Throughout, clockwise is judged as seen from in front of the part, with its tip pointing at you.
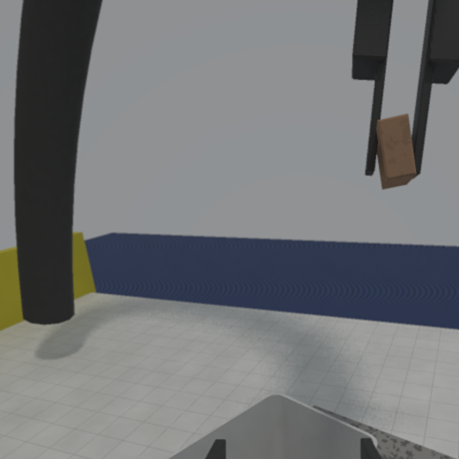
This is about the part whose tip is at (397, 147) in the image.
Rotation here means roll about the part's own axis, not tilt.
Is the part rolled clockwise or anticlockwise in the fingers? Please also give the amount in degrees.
15° anticlockwise

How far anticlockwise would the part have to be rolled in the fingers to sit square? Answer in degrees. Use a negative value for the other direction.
-15

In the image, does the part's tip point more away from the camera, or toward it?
toward
